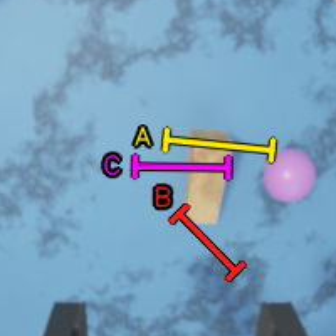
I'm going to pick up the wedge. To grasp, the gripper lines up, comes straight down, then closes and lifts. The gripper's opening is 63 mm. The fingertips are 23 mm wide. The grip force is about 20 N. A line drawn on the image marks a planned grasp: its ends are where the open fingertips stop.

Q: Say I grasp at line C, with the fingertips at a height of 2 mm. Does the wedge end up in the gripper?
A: Yes
